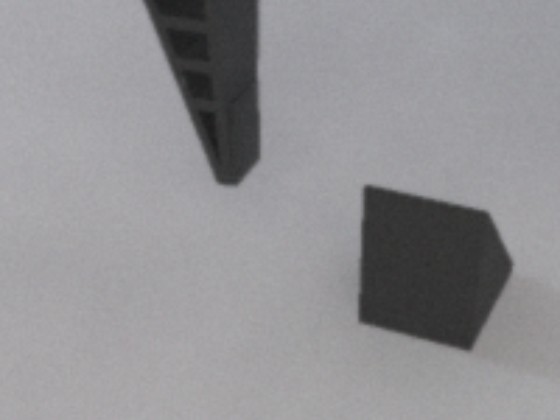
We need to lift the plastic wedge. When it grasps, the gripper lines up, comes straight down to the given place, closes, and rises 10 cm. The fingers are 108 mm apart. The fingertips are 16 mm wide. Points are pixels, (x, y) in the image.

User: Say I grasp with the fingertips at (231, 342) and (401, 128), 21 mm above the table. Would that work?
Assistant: No
